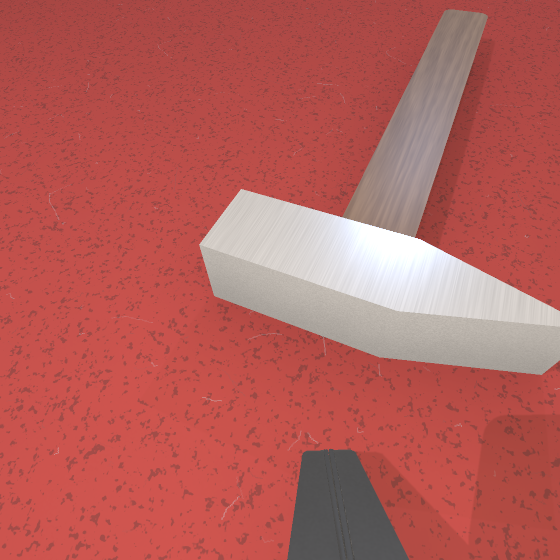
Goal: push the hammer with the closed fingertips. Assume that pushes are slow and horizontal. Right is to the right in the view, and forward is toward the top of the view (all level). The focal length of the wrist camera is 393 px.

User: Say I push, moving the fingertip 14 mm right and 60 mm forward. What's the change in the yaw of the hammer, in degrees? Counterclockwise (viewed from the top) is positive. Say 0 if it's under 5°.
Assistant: 0

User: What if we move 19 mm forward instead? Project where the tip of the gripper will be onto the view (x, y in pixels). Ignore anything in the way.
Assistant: (323, 388)
